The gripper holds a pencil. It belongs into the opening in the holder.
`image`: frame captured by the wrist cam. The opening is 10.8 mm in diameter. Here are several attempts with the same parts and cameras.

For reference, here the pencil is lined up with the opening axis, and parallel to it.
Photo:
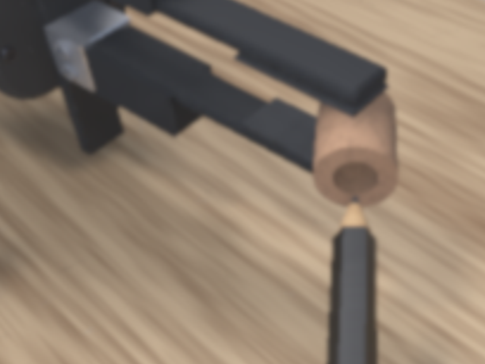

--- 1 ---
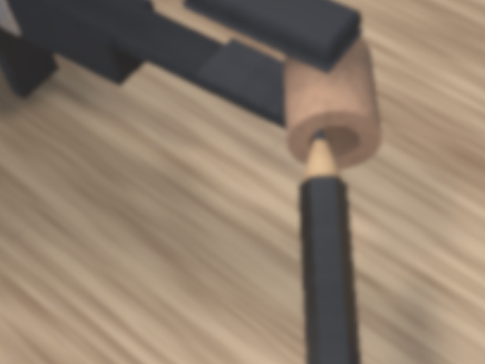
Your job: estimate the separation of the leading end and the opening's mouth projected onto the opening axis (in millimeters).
1.9

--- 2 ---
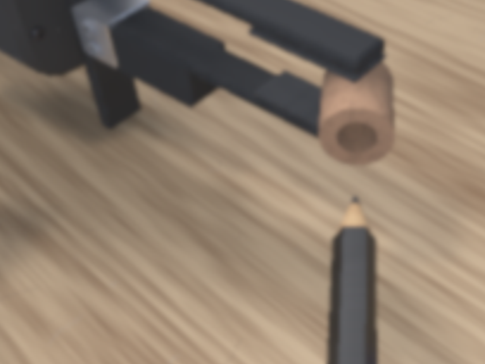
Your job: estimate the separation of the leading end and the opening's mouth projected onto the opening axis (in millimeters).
29.6

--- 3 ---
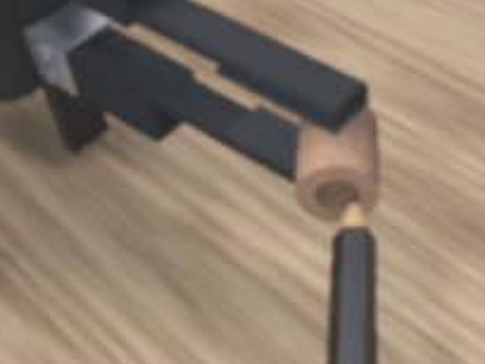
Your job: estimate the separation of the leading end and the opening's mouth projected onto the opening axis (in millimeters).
3.8
